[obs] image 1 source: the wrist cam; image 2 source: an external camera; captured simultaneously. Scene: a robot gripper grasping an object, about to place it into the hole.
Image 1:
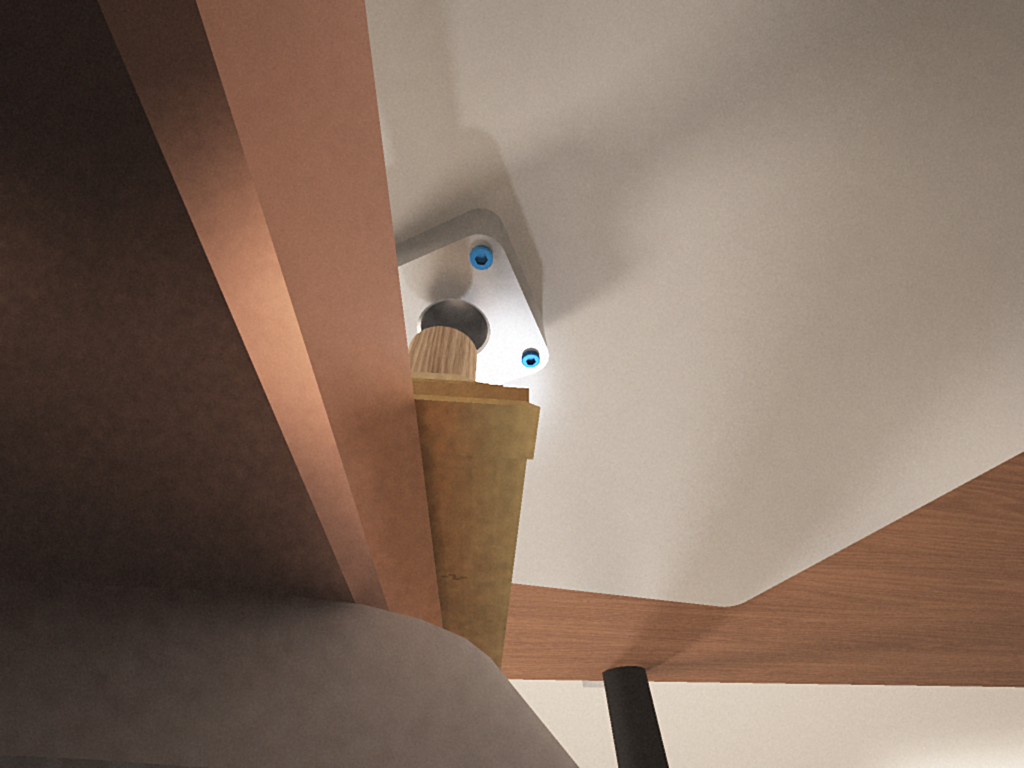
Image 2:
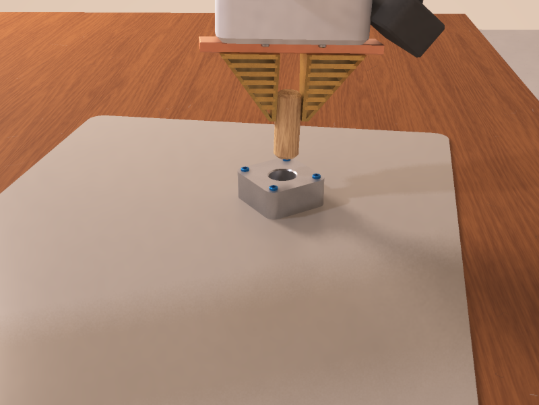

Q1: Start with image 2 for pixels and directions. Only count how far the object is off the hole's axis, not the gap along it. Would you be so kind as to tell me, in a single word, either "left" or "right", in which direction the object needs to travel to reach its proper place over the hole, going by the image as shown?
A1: left

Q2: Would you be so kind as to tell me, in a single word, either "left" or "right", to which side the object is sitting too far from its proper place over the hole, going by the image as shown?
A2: right

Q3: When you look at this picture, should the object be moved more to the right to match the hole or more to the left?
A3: left

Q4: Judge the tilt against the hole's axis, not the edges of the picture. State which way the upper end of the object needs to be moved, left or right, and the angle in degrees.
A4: Left, 2 degrees

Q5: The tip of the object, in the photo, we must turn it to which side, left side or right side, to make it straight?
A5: right

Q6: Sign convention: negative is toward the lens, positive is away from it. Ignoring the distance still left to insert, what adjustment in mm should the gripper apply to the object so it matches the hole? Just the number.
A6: -2

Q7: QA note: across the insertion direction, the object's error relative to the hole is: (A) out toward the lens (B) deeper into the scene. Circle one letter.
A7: B

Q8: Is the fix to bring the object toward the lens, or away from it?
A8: Toward the lens, 2 mm.
